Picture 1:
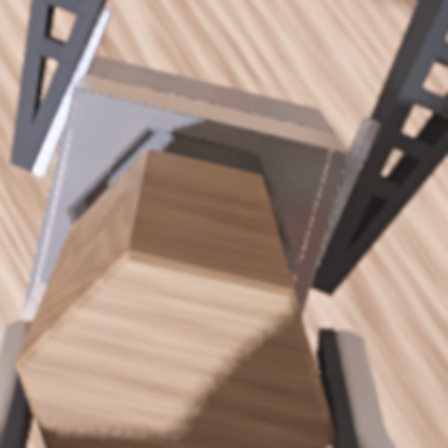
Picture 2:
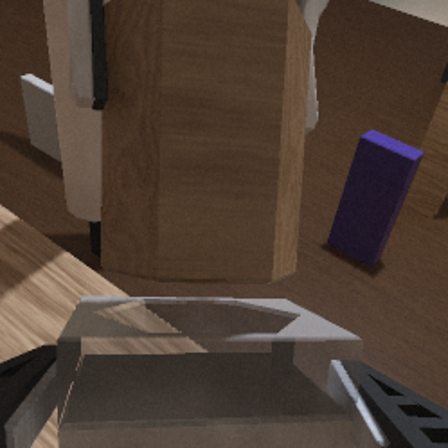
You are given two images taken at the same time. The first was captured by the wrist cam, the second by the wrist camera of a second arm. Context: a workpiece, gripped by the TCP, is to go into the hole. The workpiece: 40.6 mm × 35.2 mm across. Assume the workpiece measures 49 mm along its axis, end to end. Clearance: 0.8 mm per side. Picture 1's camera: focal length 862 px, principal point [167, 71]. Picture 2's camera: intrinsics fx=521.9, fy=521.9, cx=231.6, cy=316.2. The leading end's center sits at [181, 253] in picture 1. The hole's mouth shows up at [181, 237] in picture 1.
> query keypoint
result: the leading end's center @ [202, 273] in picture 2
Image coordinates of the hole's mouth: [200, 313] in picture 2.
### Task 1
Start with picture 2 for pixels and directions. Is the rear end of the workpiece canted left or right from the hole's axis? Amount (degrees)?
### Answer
0°

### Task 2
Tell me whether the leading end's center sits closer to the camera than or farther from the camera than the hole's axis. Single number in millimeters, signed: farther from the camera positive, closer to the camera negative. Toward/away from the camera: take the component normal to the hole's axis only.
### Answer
-0.1

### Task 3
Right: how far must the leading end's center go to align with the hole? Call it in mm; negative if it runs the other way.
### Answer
0.0

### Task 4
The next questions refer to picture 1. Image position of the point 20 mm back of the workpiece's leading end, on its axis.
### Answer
[179, 301]

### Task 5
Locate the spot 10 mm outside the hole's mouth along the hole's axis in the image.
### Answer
[181, 257]

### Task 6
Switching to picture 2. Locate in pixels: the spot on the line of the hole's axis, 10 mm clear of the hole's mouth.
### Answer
[202, 266]

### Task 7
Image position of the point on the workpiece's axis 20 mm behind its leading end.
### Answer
[205, 173]

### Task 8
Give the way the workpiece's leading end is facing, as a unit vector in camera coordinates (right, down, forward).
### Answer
[-0.05, 0.98, 0.18]

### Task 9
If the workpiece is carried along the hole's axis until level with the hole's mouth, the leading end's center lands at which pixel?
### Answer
[200, 313]

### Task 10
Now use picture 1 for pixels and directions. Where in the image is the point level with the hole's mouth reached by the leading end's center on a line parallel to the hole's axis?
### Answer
[181, 236]
